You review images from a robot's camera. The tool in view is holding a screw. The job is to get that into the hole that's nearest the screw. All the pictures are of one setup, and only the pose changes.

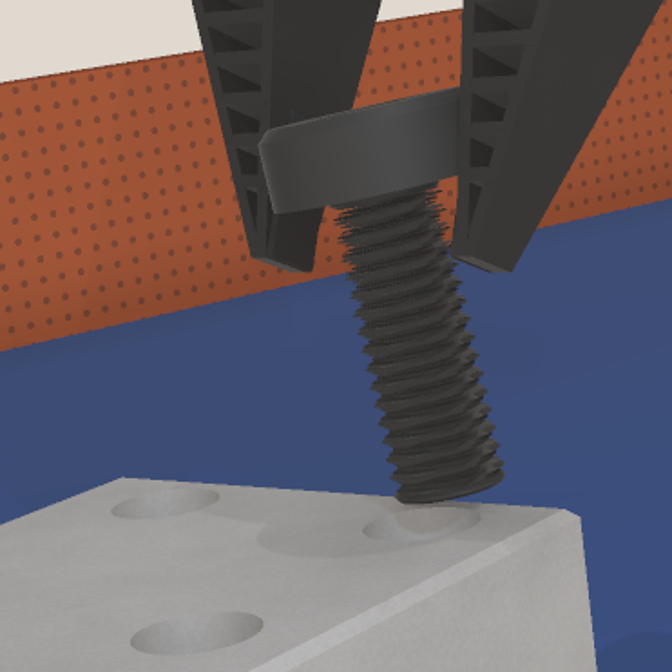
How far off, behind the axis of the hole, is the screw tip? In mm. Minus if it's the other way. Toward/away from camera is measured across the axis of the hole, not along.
7.9
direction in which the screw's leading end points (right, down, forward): [0.22, 0.97, 0.10]
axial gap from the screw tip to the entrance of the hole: 3.3 mm

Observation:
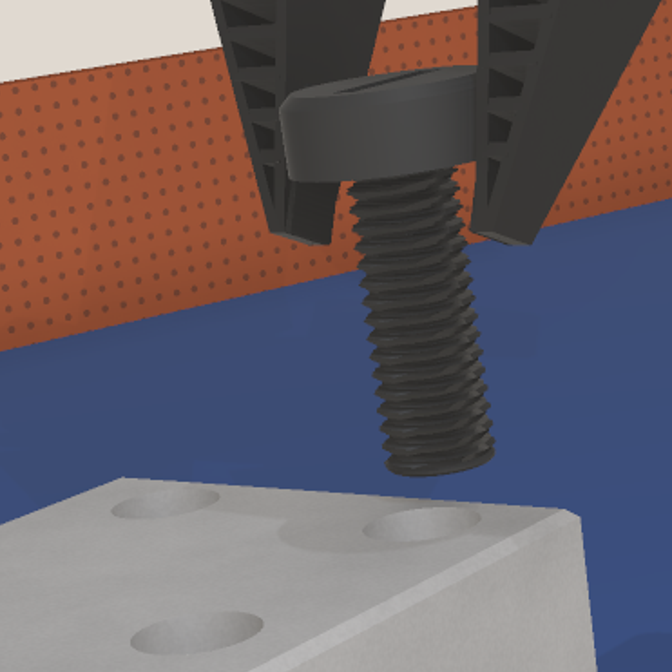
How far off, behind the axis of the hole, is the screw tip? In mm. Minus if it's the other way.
14.2
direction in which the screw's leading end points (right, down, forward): [0.14, 0.97, 0.18]
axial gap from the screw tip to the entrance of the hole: 6.7 mm
